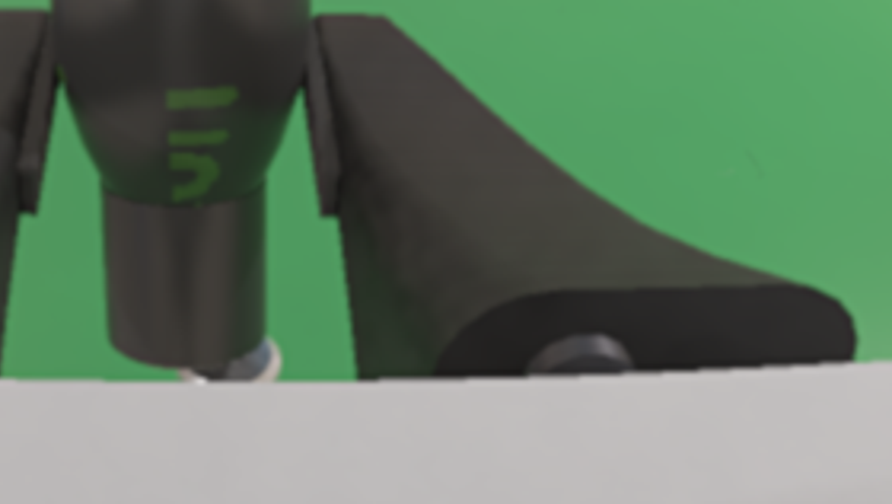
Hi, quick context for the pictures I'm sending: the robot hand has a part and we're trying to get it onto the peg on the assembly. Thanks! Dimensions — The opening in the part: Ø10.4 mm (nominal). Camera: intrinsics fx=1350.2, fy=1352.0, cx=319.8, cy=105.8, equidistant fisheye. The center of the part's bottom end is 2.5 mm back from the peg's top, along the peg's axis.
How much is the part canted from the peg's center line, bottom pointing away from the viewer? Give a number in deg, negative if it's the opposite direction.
-20

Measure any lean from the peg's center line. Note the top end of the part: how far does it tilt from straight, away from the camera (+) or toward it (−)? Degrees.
20°

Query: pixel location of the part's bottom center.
(186, 333)

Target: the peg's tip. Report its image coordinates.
(228, 353)

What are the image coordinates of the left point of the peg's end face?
(184, 353)

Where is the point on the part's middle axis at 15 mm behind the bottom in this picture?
(183, 178)

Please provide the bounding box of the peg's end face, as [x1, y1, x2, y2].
[184, 322, 271, 386]

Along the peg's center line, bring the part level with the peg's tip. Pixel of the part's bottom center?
(187, 352)

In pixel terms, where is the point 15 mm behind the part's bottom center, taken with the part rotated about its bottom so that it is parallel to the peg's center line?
(185, 211)
